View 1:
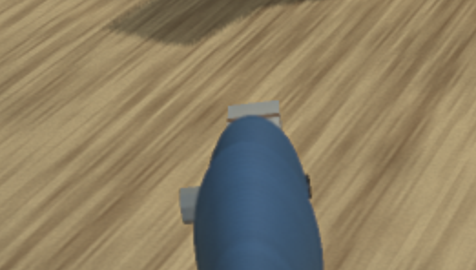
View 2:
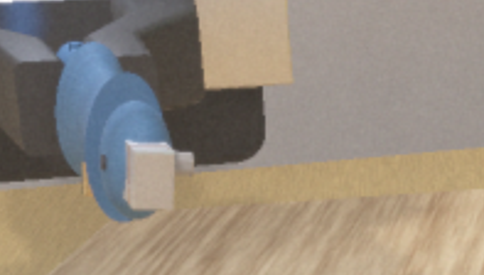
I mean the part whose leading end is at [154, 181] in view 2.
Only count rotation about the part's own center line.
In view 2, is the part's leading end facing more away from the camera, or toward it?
Toward
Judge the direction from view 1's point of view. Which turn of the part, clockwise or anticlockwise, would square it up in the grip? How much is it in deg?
7 degrees clockwise
